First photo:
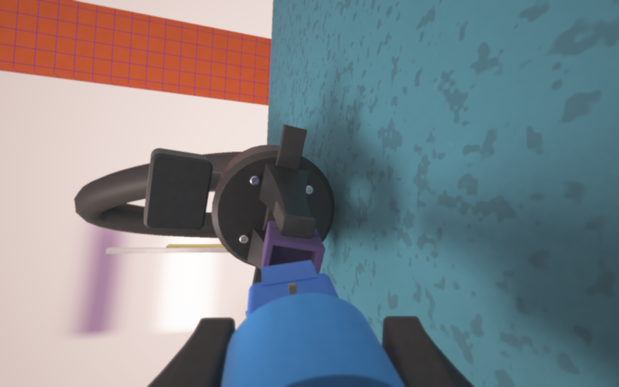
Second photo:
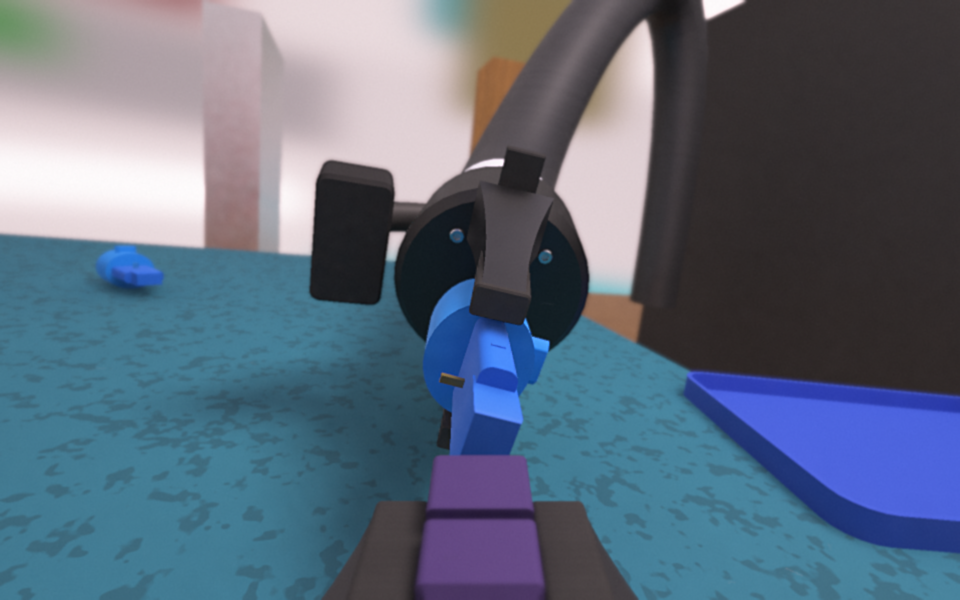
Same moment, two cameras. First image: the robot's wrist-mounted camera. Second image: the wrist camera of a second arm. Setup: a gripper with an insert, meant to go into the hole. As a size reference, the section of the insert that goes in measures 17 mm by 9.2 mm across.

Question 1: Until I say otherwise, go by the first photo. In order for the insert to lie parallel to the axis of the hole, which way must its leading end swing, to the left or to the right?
right
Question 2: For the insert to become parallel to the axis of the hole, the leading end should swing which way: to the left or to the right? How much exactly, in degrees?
right, 2°
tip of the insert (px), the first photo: (287, 275)
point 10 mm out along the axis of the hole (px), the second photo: (480, 468)
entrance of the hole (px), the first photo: (293, 260)
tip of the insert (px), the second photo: (485, 454)
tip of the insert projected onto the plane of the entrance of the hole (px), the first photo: (286, 261)
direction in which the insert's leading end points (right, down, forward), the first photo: [-0.15, -0.19, 0.97]
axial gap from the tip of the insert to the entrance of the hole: 10.7 mm
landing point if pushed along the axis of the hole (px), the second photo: (485, 497)
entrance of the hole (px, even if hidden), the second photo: (480, 510)
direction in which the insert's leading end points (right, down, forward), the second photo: [0.03, 0.32, -0.95]
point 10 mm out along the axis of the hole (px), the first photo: (295, 272)
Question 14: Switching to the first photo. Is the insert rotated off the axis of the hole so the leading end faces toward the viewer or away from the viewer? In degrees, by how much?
away, 1°
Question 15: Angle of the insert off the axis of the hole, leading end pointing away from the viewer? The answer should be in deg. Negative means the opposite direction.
+1
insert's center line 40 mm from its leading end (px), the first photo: (303, 358)
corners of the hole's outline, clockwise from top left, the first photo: (272, 244), (318, 252), (313, 275), (268, 269)
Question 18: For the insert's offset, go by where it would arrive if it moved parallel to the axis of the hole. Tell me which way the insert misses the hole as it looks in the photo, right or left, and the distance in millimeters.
Left, 2.7 millimeters
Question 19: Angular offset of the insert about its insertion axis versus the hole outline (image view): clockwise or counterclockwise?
counterclockwise
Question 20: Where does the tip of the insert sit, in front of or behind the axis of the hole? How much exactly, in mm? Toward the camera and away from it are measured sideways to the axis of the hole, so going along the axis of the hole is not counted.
behind, 0.1 mm
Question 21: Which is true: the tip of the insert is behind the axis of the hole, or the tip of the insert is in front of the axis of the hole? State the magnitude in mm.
behind, 0.1 mm
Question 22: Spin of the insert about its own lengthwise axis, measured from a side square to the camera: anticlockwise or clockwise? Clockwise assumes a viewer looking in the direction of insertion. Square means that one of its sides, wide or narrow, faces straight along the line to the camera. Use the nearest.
clockwise
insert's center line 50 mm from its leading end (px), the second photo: (477, 344)
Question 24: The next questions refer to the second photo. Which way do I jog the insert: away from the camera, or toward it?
away
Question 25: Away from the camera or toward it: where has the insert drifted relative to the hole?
Toward it
